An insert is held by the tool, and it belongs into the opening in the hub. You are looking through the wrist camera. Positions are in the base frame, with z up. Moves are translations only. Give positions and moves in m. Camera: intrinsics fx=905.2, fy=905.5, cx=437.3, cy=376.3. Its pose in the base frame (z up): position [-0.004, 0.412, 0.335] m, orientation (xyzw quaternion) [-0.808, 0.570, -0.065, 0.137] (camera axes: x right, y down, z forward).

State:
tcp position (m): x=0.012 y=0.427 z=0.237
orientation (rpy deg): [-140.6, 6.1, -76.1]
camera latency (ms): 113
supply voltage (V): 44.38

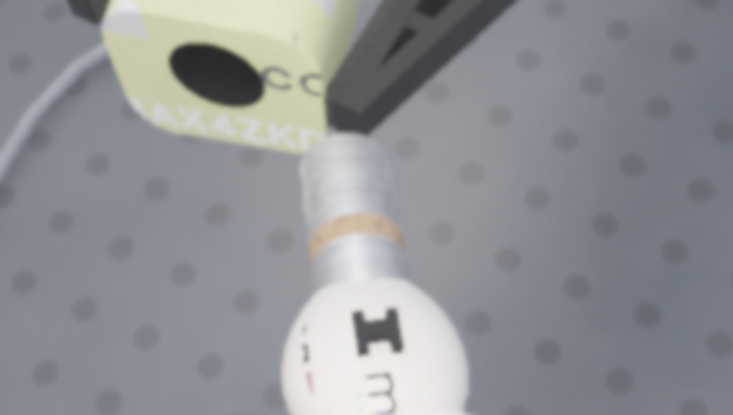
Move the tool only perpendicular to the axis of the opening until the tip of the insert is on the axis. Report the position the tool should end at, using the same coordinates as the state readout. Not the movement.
x=0.009 y=0.446 z=0.239
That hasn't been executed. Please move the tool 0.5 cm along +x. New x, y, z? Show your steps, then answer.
Now at x=0.012 y=0.427 z=0.237
Move by x=0.005 y=0.000 z=0.000
x: 0.012 + 0.005 = 0.017
y: 0.427 + 0.000 = 0.427
z: 0.237 + 0.000 = 0.237
Final answer: x=0.017 y=0.427 z=0.237
